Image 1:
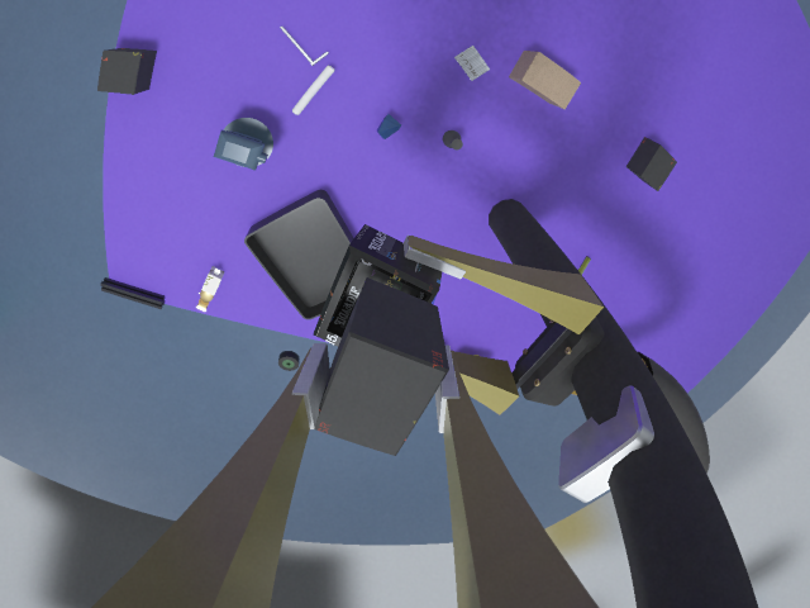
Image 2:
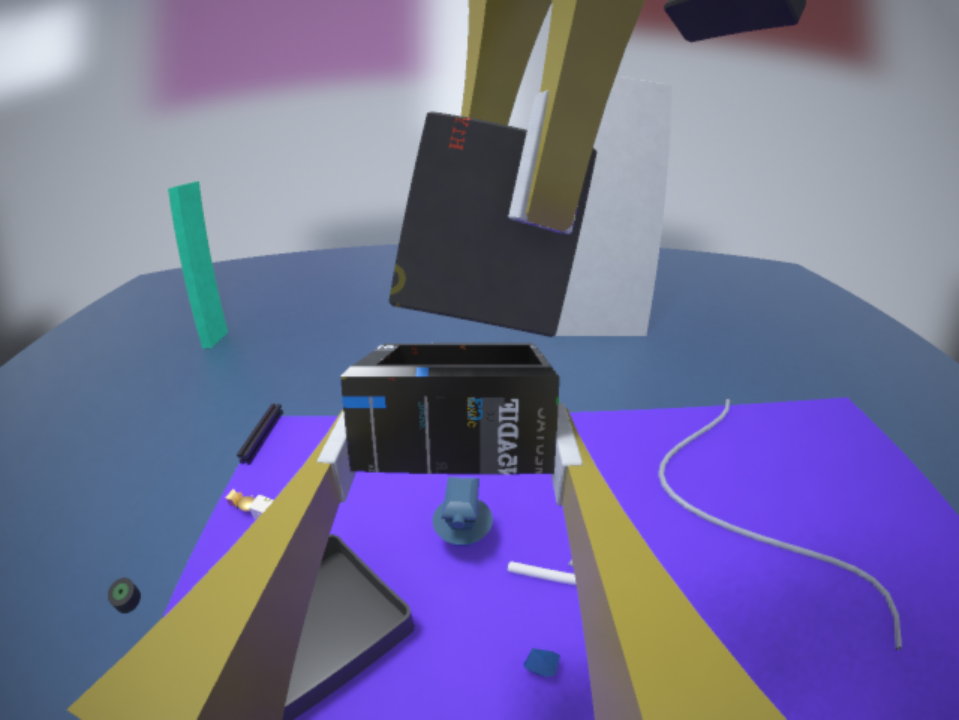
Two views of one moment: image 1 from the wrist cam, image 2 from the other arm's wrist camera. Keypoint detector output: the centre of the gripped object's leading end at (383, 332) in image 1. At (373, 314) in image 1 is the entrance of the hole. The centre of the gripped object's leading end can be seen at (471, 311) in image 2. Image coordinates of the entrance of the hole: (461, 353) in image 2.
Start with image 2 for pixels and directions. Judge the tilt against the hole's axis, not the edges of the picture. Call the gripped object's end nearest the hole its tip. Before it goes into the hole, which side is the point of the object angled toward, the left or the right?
It's angled toward the left.
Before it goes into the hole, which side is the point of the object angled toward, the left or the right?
It's angled toward the left.
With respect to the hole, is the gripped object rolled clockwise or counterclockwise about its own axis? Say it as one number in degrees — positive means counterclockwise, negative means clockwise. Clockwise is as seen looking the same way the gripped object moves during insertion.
+3
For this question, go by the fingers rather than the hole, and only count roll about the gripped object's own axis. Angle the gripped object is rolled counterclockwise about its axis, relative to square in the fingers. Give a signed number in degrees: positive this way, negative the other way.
-23
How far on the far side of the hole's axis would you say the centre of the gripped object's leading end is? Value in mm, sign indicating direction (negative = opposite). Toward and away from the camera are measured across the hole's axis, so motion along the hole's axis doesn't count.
-7.6
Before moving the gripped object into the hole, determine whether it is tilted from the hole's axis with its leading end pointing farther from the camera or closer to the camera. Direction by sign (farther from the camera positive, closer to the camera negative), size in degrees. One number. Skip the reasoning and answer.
+4
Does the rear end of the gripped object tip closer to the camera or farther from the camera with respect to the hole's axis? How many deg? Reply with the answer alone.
closer, 4 degrees
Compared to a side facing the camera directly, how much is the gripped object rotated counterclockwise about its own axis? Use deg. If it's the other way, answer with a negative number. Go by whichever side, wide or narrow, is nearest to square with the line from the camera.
+2
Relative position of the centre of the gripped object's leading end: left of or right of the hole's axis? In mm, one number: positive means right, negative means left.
+3.3
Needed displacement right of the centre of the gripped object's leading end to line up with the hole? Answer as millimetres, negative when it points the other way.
-3.3
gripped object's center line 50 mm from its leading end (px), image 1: (375, 398)
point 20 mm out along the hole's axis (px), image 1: (363, 338)
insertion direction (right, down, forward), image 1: [0.15, -0.56, 0.81]
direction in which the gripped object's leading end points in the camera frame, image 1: [0.00, -0.43, 0.90]
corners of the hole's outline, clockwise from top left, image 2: (375, 365), (399, 345), (529, 344), (542, 365)
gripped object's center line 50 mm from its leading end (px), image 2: (506, 150)
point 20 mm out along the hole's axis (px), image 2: (461, 291)
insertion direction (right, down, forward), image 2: [0.00, 0.97, 0.23]
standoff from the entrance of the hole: 14.0 mm
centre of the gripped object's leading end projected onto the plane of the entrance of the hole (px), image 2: (471, 357)
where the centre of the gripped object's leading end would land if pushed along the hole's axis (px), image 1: (389, 315)
